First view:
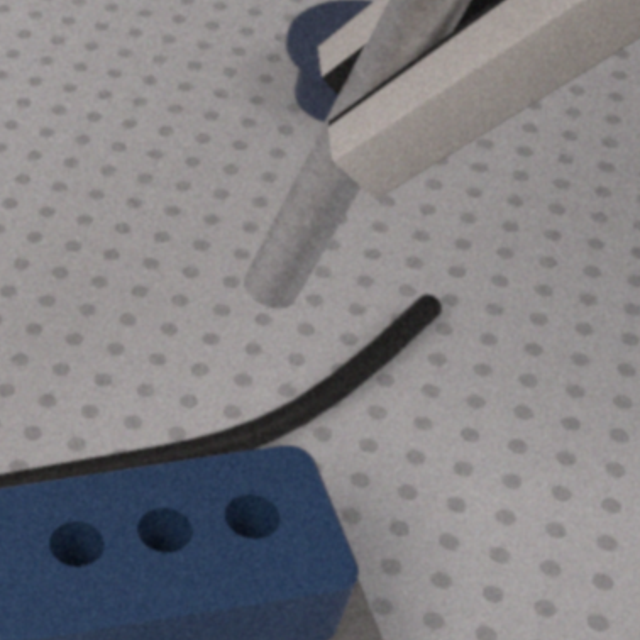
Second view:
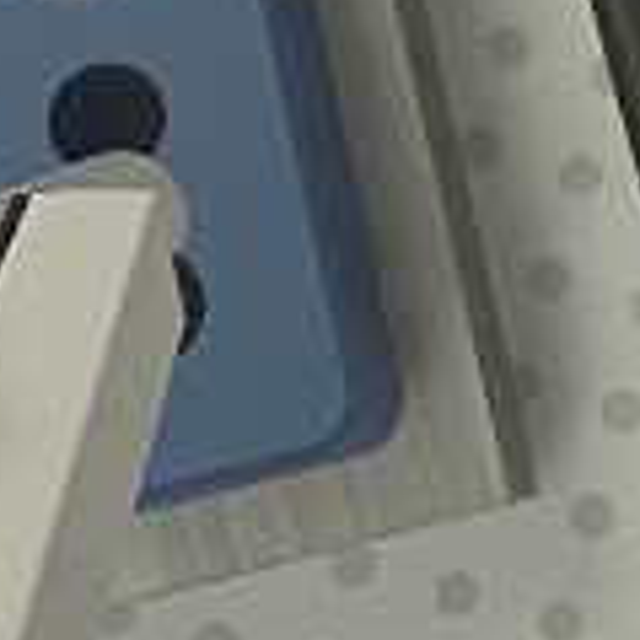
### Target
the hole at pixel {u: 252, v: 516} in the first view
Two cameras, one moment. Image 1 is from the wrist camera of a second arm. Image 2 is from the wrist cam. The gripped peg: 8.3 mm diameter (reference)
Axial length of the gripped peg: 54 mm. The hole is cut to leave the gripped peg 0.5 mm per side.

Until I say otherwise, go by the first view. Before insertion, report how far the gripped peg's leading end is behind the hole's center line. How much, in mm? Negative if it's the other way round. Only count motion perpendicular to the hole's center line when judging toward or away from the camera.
+10
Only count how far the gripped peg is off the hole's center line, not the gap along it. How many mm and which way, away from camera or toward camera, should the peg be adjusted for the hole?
10 mm toward the camera.
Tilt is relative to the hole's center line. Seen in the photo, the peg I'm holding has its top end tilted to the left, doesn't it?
No
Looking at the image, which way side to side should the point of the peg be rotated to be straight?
Right
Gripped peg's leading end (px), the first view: (270, 287)
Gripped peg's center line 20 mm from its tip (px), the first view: (328, 181)
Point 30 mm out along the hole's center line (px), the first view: (282, 398)
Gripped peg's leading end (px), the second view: (121, 217)
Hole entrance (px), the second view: (146, 307)
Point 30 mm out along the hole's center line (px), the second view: (17, 282)
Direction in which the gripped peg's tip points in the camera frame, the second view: [0.00, -0.07, 1.00]
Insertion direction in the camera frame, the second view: [0.00, 0.16, 0.99]
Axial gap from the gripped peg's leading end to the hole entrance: 42 mm
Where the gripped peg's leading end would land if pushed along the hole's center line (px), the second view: (282, 264)
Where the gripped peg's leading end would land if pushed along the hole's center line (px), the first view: (230, 466)
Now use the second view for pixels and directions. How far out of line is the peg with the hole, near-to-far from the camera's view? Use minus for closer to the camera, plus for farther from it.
-9 mm
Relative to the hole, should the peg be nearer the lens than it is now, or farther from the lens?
Farther
